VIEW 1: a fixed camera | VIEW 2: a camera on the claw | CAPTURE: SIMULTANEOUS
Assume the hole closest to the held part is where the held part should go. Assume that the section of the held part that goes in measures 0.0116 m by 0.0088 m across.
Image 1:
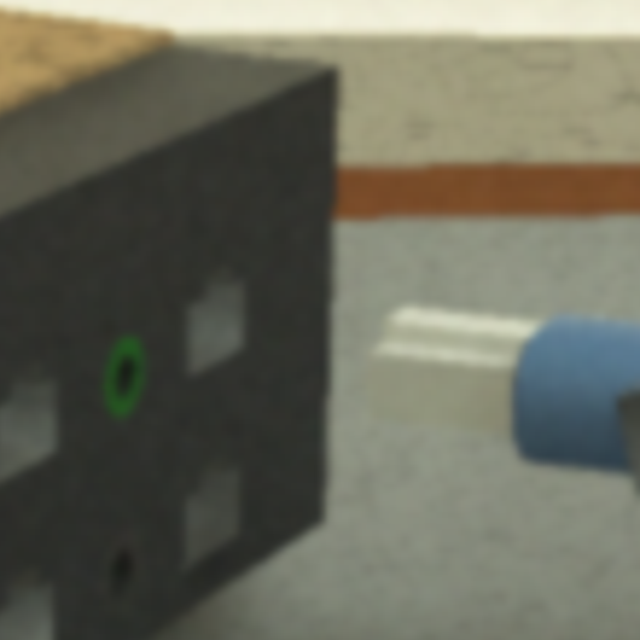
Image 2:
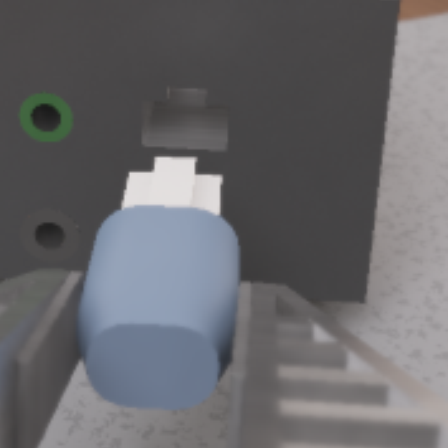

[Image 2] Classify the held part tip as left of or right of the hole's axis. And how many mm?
Right, 0.5 mm
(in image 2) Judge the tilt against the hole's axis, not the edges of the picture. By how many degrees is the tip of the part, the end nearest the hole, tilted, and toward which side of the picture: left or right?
2° to the left
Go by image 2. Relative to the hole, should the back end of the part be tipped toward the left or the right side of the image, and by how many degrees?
Toward the left side, 2 degrees
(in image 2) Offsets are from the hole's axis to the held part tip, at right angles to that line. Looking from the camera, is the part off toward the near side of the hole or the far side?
Far side
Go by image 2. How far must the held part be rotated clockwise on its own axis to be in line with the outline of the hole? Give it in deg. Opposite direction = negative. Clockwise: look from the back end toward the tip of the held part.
0
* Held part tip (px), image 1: (391, 369)
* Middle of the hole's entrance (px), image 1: (216, 327)
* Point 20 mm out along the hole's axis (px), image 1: (408, 355)
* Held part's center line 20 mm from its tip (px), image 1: (589, 393)
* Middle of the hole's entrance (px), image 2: (185, 126)
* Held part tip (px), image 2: (175, 195)
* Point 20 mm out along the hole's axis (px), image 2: (172, 190)
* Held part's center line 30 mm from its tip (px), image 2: (158, 322)
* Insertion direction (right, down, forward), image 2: [0.06, -0.47, 0.88]
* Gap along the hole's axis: 18.2 mm
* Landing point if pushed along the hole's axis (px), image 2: (186, 137)
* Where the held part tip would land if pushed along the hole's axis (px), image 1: (217, 343)
